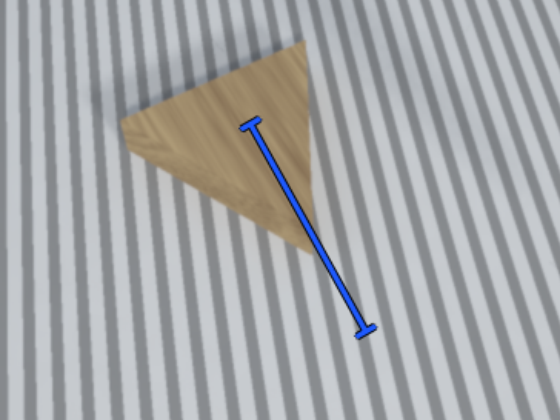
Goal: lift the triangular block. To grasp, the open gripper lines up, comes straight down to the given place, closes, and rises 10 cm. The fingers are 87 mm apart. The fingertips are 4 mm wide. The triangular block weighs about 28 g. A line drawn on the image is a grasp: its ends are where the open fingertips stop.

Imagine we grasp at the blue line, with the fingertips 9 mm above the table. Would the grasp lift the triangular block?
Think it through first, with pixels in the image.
Open fingertips: (250, 124) and (365, 331)
Way in: a finger hits the triangular block at (251, 98).
Answer: No.
